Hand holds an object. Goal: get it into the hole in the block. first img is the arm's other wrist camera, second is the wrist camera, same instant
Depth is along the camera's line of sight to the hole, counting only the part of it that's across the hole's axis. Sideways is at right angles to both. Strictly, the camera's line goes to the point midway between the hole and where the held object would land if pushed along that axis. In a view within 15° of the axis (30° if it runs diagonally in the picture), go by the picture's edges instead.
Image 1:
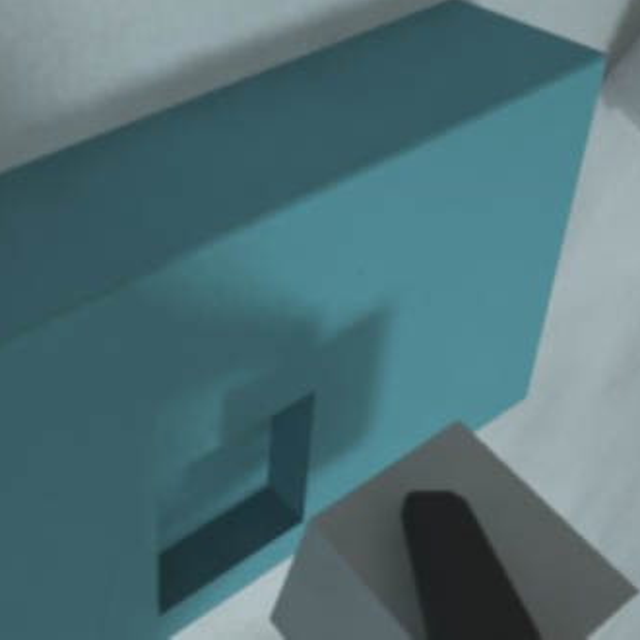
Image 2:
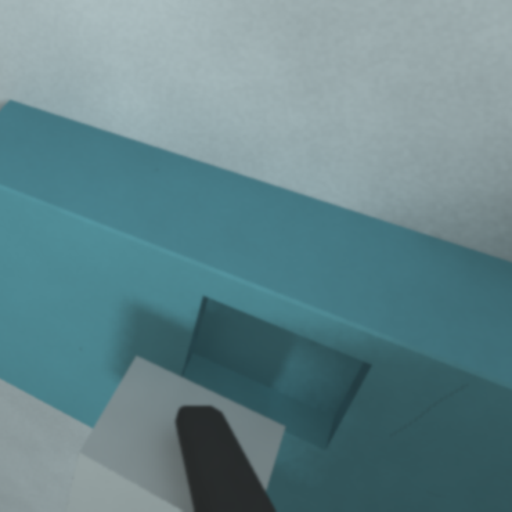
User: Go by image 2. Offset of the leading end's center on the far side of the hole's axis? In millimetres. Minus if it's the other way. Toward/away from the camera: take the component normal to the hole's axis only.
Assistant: 6

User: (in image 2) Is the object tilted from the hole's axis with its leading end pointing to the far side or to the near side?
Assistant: Far side

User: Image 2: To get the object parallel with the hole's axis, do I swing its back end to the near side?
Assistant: No

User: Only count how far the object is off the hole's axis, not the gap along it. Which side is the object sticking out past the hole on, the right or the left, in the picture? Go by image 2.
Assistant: left

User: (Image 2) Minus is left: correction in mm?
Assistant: 6 mm

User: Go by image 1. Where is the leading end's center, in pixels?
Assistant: (361, 521)

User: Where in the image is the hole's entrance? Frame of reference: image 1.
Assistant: (236, 504)

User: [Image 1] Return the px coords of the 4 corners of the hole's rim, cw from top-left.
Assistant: (156, 483), (315, 390), (303, 521), (158, 616)

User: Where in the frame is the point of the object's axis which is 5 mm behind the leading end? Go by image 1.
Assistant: (396, 559)

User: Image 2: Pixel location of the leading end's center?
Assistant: (190, 438)

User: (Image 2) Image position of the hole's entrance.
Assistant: (265, 374)

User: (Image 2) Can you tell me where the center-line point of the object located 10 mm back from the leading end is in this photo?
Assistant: (169, 486)

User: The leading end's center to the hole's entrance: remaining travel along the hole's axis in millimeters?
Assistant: 13 mm

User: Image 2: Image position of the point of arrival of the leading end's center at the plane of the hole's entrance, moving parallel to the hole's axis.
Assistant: (216, 376)

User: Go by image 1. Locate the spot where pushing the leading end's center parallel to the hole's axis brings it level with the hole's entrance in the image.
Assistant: (279, 445)
